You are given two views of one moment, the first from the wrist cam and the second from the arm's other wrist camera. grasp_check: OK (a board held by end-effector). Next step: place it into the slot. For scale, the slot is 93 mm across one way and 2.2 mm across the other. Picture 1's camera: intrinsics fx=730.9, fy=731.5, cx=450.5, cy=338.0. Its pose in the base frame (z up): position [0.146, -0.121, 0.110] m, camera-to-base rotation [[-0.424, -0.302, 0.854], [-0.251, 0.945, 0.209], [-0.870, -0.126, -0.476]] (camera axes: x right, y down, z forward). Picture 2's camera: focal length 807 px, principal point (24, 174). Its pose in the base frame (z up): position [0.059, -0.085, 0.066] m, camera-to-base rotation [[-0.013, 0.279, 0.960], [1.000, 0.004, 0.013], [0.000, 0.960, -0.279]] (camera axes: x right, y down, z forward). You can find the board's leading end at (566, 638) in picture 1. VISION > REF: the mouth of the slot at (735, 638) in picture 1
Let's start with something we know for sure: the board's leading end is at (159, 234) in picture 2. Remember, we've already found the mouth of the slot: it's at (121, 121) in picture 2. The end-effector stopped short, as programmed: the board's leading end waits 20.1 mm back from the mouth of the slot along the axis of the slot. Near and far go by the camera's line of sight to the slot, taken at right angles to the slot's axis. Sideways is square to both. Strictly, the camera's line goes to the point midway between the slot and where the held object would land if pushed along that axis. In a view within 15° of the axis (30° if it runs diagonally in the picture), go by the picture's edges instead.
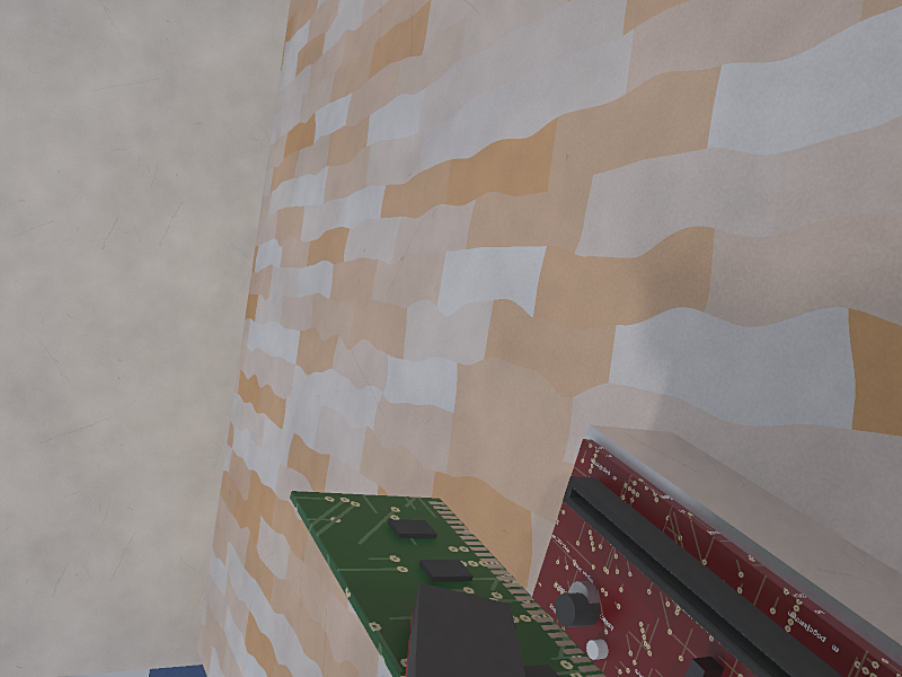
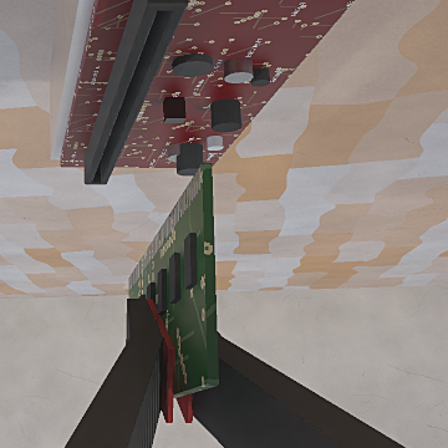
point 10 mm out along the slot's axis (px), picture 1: (690, 642)
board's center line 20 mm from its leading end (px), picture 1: (464, 645)
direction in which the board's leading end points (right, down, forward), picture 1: [0.84, 0.16, 0.52]
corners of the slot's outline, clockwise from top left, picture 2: (155, 17), (170, 17), (101, 181), (92, 181)
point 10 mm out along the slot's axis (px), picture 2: (123, 169)
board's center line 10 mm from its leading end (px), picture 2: (160, 281)
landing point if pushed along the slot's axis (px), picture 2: (155, 143)
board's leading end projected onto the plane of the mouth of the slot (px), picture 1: (656, 630)

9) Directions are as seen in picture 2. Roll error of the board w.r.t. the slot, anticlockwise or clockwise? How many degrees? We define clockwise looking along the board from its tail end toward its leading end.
1.3° anticlockwise

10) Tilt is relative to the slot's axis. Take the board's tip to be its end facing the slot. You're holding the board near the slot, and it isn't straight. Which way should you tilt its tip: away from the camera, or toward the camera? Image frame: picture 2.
toward

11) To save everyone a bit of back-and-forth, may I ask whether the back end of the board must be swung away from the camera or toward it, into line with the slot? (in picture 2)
Away

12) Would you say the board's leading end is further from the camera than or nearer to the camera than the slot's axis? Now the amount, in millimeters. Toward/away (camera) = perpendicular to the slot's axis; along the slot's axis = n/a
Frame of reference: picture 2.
15.6 mm further

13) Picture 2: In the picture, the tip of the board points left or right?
right

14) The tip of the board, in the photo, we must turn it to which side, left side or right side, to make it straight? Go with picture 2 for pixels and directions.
left

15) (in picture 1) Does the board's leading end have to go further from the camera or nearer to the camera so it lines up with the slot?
nearer

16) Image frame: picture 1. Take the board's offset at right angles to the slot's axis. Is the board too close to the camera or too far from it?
Too far
